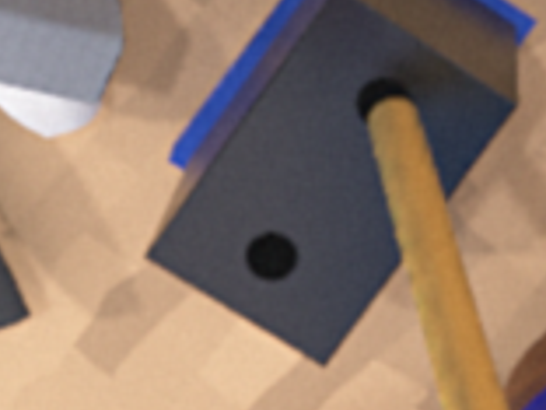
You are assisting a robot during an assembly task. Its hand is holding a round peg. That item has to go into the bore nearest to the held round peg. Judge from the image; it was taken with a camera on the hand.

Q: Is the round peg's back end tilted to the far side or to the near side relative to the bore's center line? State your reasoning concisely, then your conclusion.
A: Tip at (393, 120)
30 mm back along its center line: (442, 292)
If it were straight, that would be at (375, 226)
The difference has a component of 61.3 px to the far side
At about 10.16 px/mm, that's 61.3 / 10.16 = 6.0 mm
Its back end leans asin(6.0 / 30) = 12° that way, so its tip points to the near side
Answer: Far side
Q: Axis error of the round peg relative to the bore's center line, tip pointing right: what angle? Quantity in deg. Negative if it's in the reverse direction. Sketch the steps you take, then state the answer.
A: Tip at (393, 120)
30 mm back along its center line: (442, 292)
If it were straight, that would be at (375, 226)
The difference has a component of 78.1 px right
At about 10.89 px/mm, that's 78.1 / 10.89 = 7.2 mm
Its back end leans asin(7.2 / 30) = 14° that way, so its tip points left
Answer: -14
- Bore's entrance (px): (382, 103)
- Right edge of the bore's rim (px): (409, 107)
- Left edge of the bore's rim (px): (355, 98)
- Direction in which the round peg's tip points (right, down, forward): [-0.27, -0.46, 0.85]
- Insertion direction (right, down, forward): [-0.08, -0.24, 0.97]
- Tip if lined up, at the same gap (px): (379, 122)
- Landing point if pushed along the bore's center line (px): (396, 101)
